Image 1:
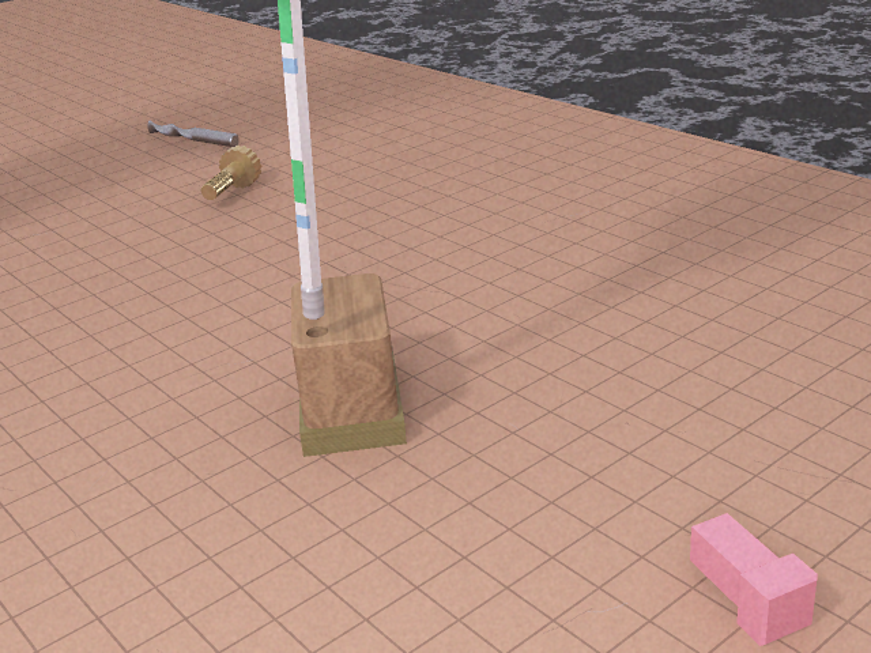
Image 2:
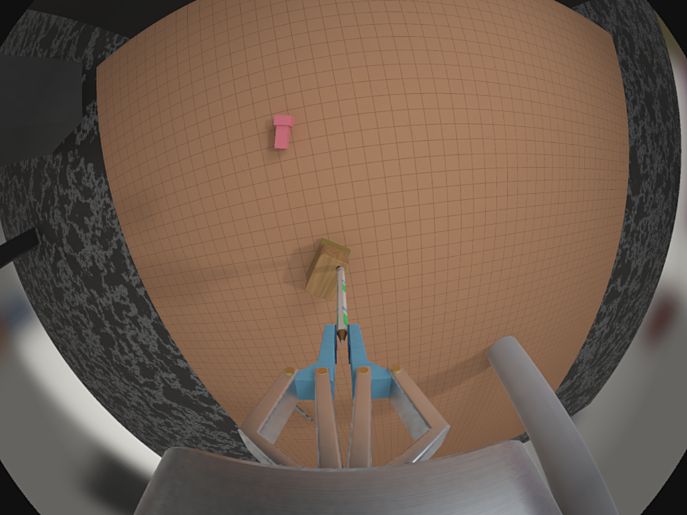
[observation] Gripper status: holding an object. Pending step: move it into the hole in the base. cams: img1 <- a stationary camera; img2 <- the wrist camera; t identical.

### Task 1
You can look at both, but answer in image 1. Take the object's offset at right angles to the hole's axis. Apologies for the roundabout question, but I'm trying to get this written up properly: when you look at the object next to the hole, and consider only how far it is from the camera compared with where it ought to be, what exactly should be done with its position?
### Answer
Move it farther from the camera
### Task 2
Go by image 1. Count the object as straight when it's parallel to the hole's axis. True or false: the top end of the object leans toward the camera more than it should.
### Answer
True
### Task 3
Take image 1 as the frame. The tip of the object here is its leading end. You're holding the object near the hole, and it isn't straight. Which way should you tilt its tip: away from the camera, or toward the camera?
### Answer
toward
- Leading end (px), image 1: (314, 315)
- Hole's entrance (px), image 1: (317, 331)
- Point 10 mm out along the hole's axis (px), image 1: (313, 307)
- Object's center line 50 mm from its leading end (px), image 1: (303, 187)
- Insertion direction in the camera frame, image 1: [0.08, 0.88, 0.47]
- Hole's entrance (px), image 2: (339, 269)
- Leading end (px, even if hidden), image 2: (340, 269)
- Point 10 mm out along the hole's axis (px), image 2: (339, 273)
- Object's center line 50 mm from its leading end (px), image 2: (341, 288)
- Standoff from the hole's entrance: 9 mm
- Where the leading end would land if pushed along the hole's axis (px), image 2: (340, 266)
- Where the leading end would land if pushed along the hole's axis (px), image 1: (317, 337)
